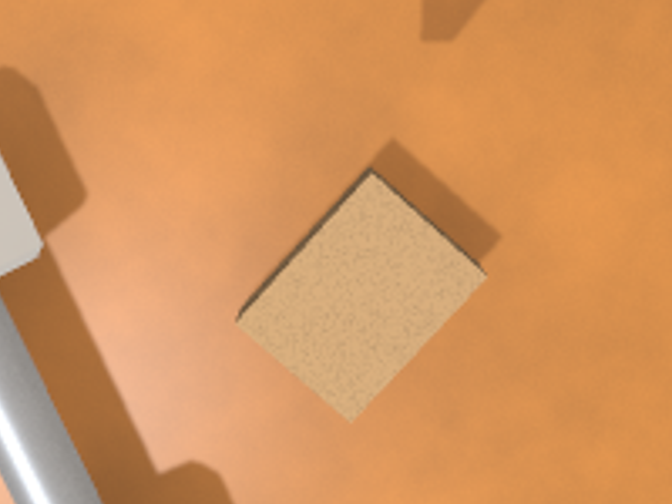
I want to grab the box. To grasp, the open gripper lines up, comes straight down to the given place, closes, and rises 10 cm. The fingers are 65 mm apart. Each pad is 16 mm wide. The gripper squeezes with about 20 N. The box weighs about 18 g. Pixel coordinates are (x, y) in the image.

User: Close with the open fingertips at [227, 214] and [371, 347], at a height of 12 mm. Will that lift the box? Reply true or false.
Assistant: false
